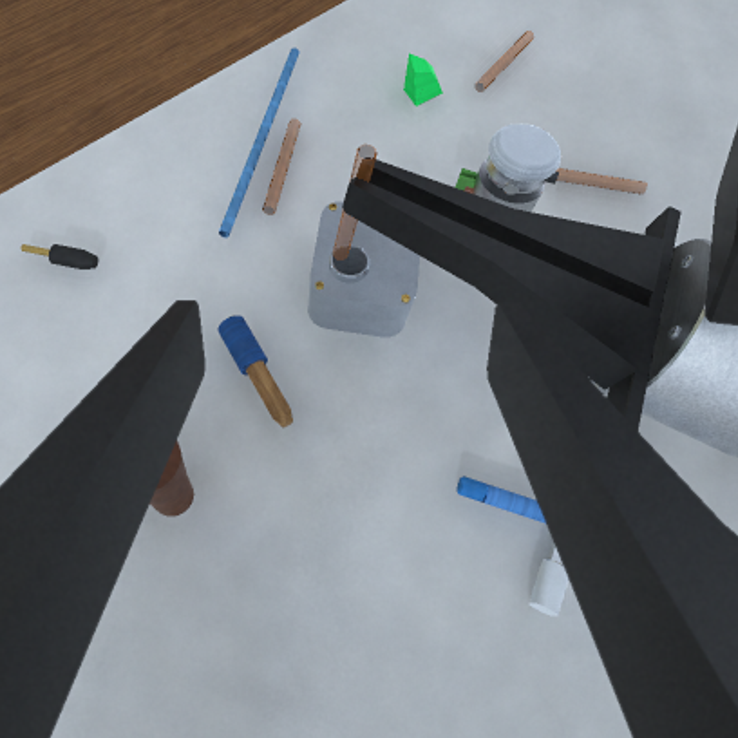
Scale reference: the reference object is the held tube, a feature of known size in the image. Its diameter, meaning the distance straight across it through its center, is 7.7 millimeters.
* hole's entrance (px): (350, 260)
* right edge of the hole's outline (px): (367, 263)
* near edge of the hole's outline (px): (347, 274)
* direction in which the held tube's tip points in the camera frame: [-0.11, 0.38, 0.92]
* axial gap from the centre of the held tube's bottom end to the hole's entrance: 2.4 mm
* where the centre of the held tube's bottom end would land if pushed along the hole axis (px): (339, 256)
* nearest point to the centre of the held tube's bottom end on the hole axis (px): (350, 257)
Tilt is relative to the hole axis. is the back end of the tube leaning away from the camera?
no
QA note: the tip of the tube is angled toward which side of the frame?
Left
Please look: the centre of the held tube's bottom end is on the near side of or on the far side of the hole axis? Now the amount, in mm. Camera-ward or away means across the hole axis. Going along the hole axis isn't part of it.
far side, 1.2 mm
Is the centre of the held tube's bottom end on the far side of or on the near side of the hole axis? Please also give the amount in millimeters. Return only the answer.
far side, 1.2 mm
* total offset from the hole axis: 5.4 mm
